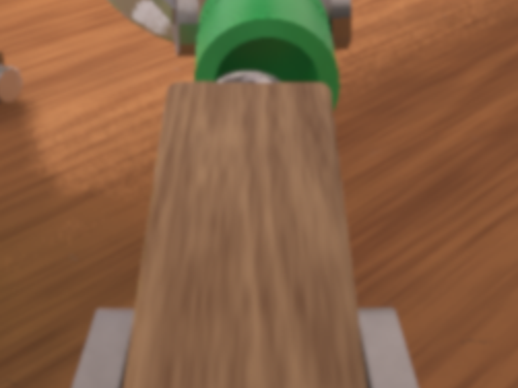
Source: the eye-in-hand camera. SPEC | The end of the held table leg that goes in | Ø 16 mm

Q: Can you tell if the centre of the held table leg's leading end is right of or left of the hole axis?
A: Left
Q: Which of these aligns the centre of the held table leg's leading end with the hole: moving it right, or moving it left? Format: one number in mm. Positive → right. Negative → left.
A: 3
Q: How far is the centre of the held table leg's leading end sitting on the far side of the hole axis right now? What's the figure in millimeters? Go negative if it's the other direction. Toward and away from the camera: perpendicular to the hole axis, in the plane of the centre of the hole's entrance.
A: 1
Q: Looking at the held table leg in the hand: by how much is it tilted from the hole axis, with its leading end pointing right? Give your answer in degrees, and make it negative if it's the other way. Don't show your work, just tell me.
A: 0.7
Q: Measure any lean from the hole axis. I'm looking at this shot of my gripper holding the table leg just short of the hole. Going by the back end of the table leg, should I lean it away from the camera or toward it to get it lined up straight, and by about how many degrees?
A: Away from the camera, 5.6°
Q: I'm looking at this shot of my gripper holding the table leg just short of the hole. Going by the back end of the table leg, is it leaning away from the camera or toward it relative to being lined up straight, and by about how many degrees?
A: Toward the camera, 5.6°
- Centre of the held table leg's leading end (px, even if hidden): (248, 119)
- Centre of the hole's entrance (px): (266, 86)
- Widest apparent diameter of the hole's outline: 106 px
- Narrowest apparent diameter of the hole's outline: 96 px
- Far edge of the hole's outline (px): (268, 134)
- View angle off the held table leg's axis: 21.8°
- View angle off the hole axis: 25.7°
